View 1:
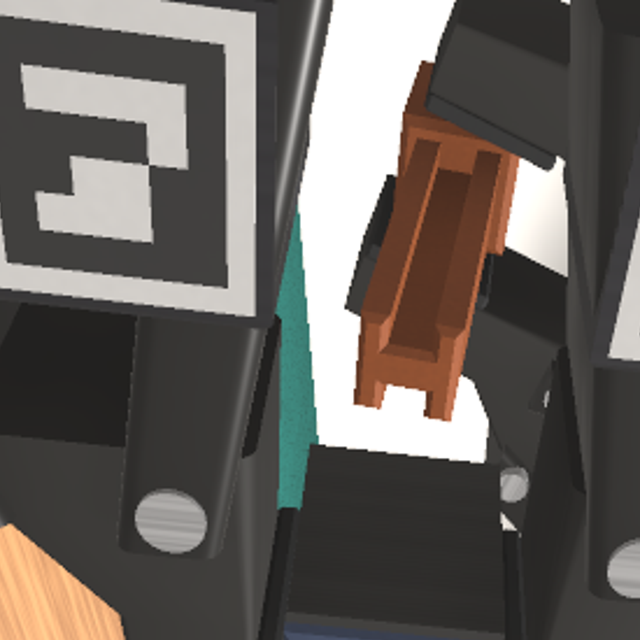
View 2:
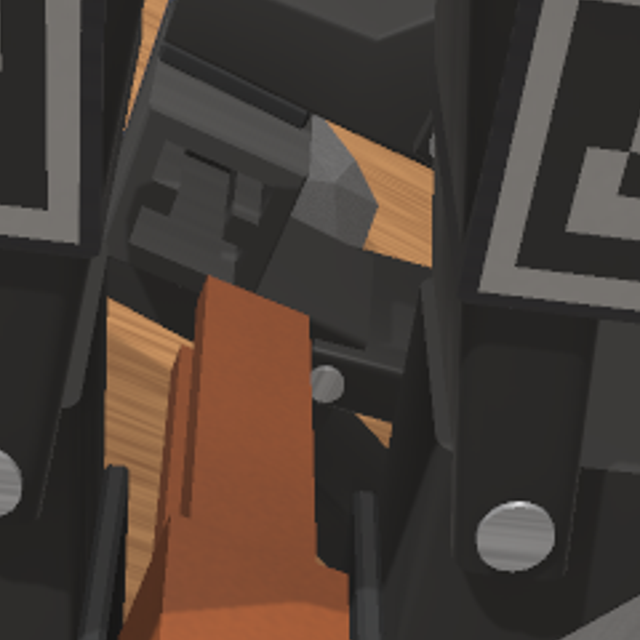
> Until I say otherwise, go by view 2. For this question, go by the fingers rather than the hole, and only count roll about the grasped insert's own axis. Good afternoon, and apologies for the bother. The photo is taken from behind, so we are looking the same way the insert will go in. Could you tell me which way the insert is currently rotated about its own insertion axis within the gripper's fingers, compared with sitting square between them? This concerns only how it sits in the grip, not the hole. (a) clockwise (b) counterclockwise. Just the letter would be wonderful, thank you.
a
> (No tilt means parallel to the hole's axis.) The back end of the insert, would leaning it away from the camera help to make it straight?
Yes
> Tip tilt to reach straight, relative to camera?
6° toward the camera.
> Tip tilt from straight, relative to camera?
6° away from the camera.
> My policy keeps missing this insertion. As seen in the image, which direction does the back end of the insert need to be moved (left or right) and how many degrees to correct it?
Left, 2 degrees
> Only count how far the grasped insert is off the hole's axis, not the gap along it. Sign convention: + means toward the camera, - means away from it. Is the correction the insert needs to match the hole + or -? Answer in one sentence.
The correction is +.
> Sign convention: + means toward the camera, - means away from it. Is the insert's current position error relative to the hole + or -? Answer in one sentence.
The error is -.
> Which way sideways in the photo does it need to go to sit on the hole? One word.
left
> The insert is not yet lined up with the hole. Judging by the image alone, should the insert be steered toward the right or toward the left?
Toward the left
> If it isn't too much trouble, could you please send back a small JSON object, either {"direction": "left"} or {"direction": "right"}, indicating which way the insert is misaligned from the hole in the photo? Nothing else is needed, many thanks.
{"direction": "right"}
